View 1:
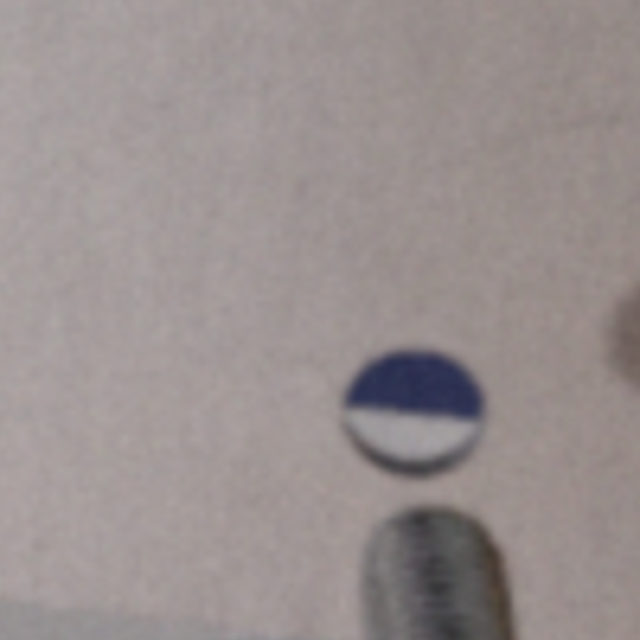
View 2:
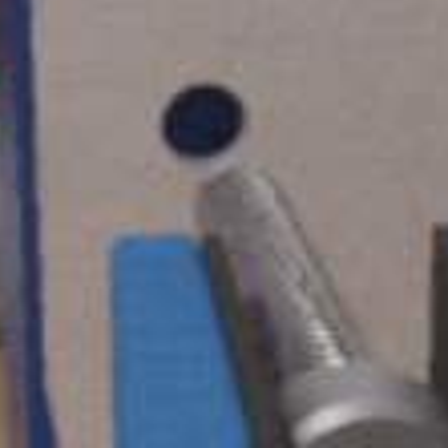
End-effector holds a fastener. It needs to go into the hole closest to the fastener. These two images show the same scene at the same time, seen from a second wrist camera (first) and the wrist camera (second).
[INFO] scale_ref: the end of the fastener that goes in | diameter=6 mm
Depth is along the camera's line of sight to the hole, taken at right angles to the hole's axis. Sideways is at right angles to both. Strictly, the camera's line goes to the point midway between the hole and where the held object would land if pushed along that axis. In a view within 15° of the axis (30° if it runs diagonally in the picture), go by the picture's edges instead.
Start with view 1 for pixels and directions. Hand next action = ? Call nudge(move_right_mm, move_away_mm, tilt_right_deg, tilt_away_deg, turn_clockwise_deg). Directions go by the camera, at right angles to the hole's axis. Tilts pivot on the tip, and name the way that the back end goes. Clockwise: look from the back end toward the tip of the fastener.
nudge(0.0, 0.0, 0, 0, 0)
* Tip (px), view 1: (431, 565)
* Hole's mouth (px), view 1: (415, 413)
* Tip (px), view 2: (237, 201)
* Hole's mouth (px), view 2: (205, 126)
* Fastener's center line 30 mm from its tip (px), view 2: (338, 435)
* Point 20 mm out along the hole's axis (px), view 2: (256, 246)
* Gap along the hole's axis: 0.0132 m
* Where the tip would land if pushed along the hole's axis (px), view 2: (205, 126)
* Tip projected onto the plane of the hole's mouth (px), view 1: (414, 413)
